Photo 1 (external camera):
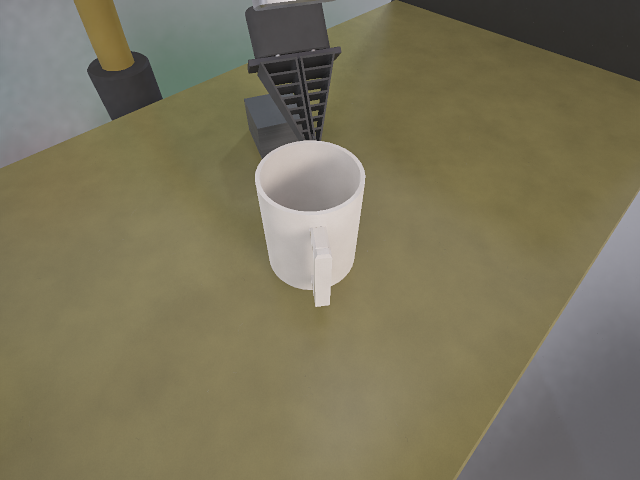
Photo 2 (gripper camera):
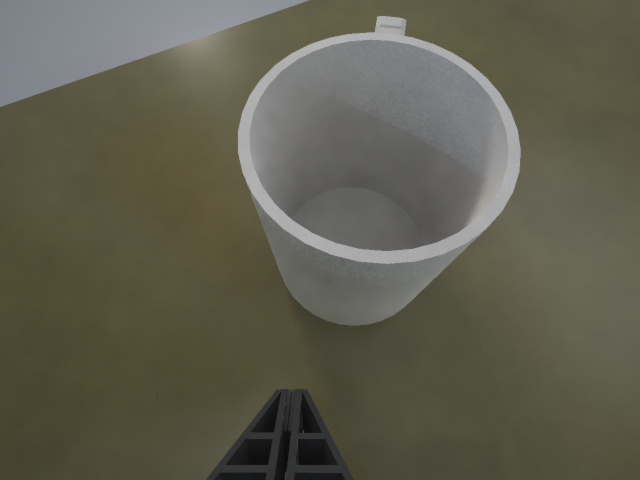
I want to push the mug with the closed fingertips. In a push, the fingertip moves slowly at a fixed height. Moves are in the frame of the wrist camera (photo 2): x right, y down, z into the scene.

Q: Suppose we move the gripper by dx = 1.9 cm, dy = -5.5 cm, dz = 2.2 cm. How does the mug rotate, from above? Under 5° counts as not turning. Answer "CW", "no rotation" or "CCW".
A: no rotation

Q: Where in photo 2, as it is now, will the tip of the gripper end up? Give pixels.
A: [346, 242]

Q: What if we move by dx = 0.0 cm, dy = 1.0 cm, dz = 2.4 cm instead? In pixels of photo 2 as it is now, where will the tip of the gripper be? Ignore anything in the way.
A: [297, 406]

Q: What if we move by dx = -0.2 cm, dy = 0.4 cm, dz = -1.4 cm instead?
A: [280, 445]
